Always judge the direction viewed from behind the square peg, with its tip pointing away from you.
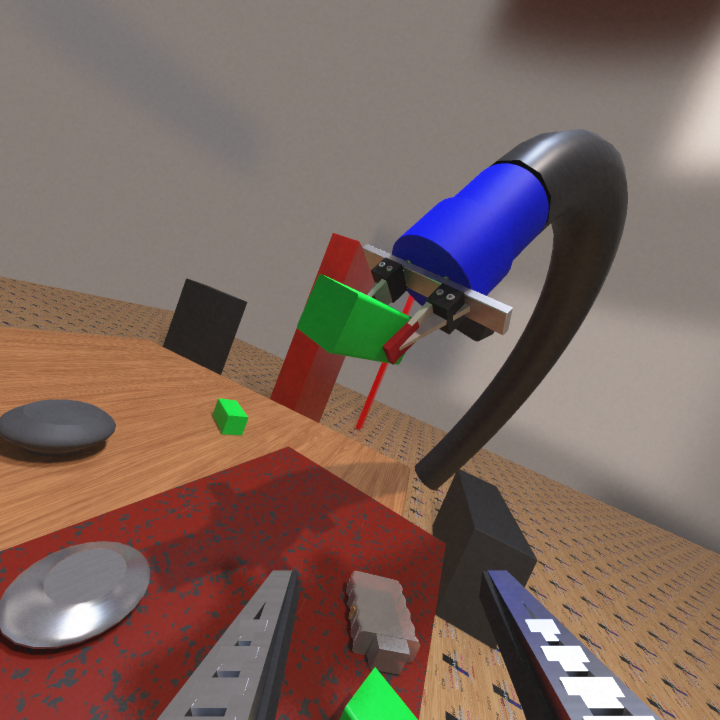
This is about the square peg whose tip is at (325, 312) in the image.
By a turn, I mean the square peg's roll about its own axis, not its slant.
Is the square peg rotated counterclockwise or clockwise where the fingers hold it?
clockwise
